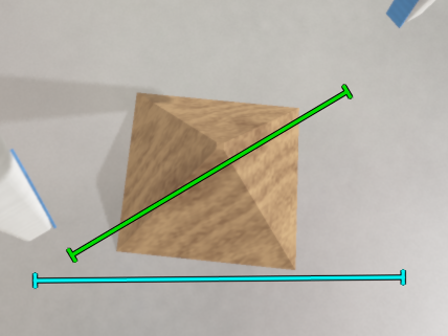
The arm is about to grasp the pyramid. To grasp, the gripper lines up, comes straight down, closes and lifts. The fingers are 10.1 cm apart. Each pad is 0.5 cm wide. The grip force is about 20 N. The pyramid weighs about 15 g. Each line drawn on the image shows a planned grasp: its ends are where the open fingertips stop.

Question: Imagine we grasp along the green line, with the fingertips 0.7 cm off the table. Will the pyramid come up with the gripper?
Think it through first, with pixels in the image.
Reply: Open fingertips: [71, 255] and [347, 91]
Way in: clear.
The fingers overlap it by 1.9 cm from their tips.
They meet a corner or a slope.
That's too steep for friction to hold.
Answer: No
